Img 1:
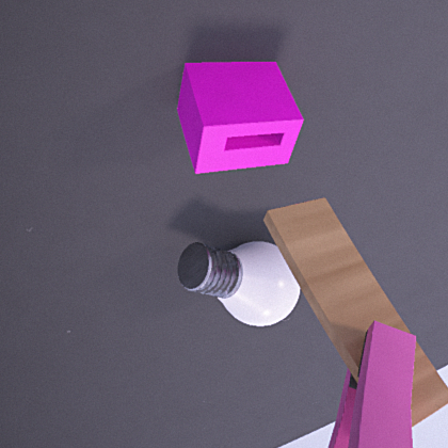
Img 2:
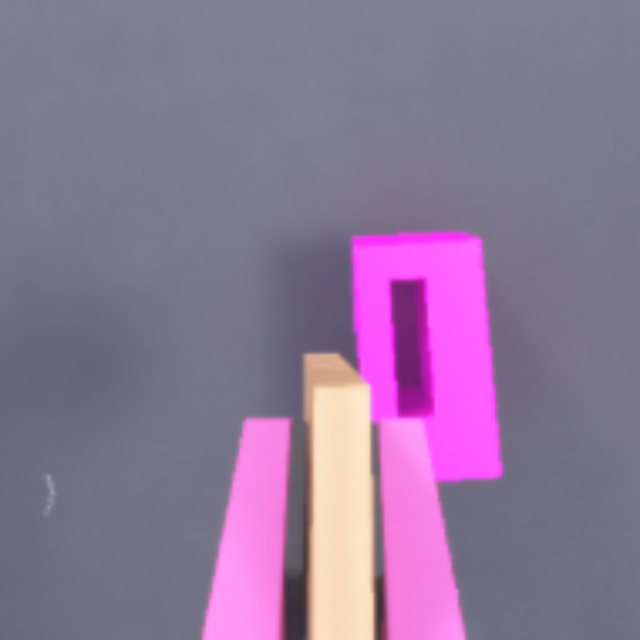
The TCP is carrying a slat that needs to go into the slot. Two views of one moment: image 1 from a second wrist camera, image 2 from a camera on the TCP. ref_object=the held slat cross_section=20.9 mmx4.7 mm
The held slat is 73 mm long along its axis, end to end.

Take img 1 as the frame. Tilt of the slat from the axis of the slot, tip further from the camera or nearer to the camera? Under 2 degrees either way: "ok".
Nearer

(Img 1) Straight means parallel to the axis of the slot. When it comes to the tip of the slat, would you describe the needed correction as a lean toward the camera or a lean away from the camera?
Away

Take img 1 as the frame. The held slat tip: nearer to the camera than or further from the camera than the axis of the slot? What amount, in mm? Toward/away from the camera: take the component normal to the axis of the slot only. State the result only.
Nearer, 16.7 mm

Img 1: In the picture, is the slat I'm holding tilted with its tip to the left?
Yes

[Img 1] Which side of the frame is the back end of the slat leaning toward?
Right
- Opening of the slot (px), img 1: (254, 141)
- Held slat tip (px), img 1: (294, 208)
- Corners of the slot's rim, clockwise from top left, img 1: (227, 137), (284, 133), (280, 145), (224, 151)
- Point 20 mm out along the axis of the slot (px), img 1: (271, 182)
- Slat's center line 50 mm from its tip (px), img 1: (380, 350)
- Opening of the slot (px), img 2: (411, 347)
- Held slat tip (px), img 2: (321, 436)
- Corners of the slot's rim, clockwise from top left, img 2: (388, 280), (425, 278), (435, 416), (397, 418)
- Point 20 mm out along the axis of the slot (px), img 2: (419, 364)
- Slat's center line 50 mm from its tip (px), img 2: (332, 492)
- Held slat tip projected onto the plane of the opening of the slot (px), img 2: (324, 380)
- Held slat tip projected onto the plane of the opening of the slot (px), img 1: (252, 109)

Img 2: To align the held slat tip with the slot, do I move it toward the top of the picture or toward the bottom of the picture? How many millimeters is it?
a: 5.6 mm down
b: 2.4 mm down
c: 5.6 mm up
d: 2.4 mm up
c

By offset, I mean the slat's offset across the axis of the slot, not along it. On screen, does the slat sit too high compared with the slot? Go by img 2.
No
